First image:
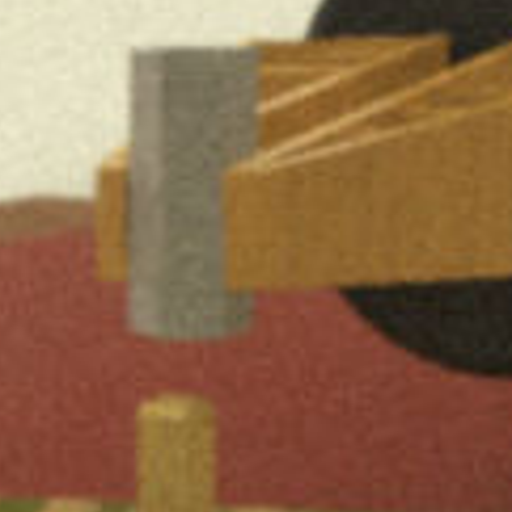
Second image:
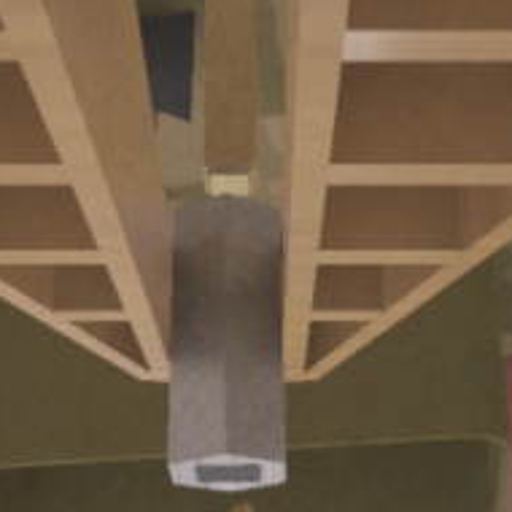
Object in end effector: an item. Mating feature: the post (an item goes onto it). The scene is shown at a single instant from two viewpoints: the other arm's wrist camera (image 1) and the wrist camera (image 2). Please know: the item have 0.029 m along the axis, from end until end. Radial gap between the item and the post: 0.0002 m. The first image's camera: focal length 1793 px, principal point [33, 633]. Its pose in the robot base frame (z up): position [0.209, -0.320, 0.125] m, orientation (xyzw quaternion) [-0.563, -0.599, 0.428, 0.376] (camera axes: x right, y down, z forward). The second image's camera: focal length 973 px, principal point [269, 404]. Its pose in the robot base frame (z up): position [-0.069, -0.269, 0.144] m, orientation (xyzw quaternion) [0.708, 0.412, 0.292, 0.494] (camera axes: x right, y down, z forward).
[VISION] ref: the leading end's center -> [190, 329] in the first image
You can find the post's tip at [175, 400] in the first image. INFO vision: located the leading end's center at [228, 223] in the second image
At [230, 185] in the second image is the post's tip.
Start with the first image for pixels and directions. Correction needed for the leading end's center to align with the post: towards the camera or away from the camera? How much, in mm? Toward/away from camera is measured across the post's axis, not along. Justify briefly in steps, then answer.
The first image: leading end at [190, 329], post at [175, 400]
The second image: leading end at [228, 223], post at [230, 185]
Let g be the gap along the axis, d the offset away from the first image's camera, and s the offset to the right in the first image
s ≈ 1.7 mm
In the first image it looks 7.7 mm out along the axis: 0.97 g + 0.23 d = 7.7
In the second image it looks 4.2 mm out along the axis: 0.84 g - 0.46 d - 0.29 s = 4.2
Solving: g = 7.2 mm, d = 3.0 mm
Answer: towards, 3.0 mm
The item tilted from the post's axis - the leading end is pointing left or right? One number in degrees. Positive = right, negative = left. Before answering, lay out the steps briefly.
Leading end at [190, 329]
20 mm back along its center line: [192, 142]
If it were straight, that would be at [190, 142]
The difference has a component of 1.9 px right
At about 9.54 px/mm, that's 1.9 / 9.54 = 0.2 mm
Its back end leans asin(0.2 / 20) = 1° that way, so its leading end points left
Answer: -1
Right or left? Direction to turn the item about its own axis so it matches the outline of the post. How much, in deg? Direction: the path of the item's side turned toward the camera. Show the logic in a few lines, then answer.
Across its leading end, its midline runs from [144, 325] to [238, 334]
Matched to the post, that would run from [144, 325] to [238, 334]
So it's rolled about 0°
Answer: 0°
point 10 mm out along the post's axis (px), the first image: [175, 310]
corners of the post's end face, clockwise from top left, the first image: [142, 403], [166, 393], [208, 398], [184, 408]
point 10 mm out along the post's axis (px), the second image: [229, 260]
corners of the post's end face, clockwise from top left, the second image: [206, 173], [251, 172], [252, 197], [209, 197]
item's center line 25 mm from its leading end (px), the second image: [228, 432]
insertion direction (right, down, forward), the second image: [-0.01, -0.94, 0.34]
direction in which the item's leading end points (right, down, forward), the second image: [-0.02, -0.94, 0.35]
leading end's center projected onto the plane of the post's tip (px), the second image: [228, 168]
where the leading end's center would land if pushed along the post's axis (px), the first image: [190, 394]
